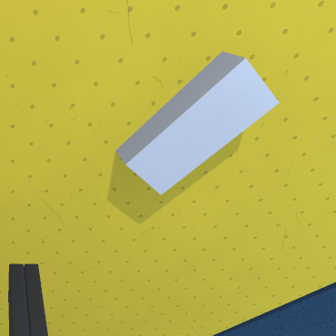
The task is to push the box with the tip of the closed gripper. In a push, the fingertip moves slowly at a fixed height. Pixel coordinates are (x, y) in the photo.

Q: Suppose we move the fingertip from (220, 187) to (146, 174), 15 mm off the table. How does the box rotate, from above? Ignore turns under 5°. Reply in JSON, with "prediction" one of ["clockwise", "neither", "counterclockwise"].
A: {"prediction": "clockwise"}
